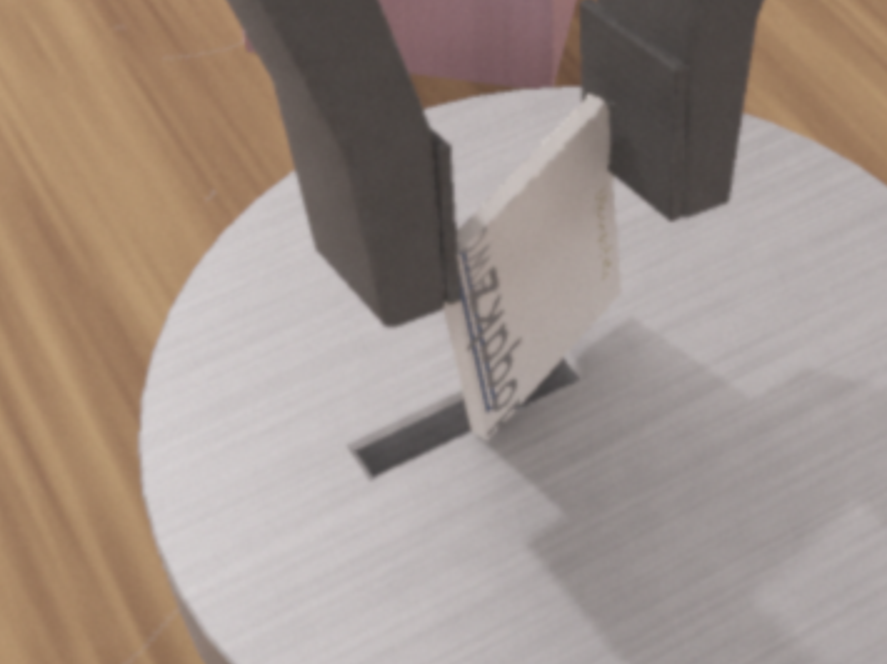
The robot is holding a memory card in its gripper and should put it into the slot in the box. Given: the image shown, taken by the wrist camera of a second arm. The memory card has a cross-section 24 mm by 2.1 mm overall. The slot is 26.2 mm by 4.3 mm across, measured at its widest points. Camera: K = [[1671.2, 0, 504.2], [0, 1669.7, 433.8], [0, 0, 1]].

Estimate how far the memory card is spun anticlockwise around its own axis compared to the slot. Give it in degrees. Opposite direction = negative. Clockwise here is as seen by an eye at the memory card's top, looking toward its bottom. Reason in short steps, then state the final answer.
Across its bottom, its midline runs from (479, 437) to (614, 288)
Matched to the slot, that would run from (455, 413) to (639, 310)
So it's rolled about 20° anticlockwise
So: 20
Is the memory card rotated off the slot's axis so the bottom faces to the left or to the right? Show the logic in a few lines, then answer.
Bottom at (548, 361)
30 mm back along its center line: (522, 190)
If it were straight, that would be at (551, 169)
The difference has a component of 28.9 px to the left
At about 10.43 px/mm, that's 28.9 / 10.43 = 2.8 mm
Its top leans asin(2.8 / 30) = 5° that way, so its bottom points to the right
So: Right
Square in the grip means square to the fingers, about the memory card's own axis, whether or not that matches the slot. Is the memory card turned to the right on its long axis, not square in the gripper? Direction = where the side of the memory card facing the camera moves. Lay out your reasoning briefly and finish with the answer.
Across its bottom, its midline runs from (479, 437) to (614, 288)
Square in the fingers, that would run from (455, 412) to (640, 310)
So it's rolled about 20° to the right
So: Yes
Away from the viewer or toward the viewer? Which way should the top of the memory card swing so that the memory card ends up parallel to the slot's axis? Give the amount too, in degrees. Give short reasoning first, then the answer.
Bottom at (548, 361)
30 mm back along its center line: (522, 190)
If it were straight, that would be at (551, 169)
The difference has a component of 18.9 px toward the viewer
At about 7.57 px/mm, that's 18.9 / 7.57 = 2.5 mm
Its top leans asin(2.5 / 30) = 5° that way, so its bottom points away from the viewer
So: Away, 5°
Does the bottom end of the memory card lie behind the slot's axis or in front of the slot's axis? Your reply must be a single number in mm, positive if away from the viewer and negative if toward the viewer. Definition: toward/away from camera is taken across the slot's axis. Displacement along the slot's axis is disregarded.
5.2
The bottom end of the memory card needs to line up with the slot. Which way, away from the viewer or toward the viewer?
Toward
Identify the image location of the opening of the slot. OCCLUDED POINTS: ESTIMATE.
(468, 410)
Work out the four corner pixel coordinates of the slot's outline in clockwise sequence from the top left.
(353, 446), (560, 349), (580, 375), (372, 474)
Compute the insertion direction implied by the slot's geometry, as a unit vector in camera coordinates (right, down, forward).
[0.01, 0.58, 0.81]
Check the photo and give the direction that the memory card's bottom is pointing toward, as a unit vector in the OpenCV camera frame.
[0.10, 0.51, 0.86]
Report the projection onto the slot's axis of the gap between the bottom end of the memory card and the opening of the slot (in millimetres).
1.8 mm
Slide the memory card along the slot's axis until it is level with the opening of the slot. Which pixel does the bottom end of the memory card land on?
(548, 371)
